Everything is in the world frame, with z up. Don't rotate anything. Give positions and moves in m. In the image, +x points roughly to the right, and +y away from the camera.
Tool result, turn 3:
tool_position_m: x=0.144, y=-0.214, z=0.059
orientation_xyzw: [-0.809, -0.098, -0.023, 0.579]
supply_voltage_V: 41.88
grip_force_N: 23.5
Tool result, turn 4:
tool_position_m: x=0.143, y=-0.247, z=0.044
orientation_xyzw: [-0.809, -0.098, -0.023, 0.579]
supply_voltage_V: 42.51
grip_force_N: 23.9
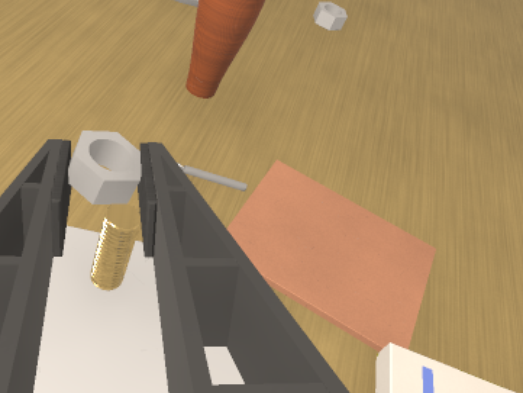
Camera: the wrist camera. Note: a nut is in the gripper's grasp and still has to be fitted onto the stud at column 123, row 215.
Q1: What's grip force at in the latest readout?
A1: 23.9 N
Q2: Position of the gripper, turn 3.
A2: x=0.144, y=-0.214, z=0.059
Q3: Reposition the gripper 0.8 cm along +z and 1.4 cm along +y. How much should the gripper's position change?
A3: x=0.000, y=0.014, z=0.008
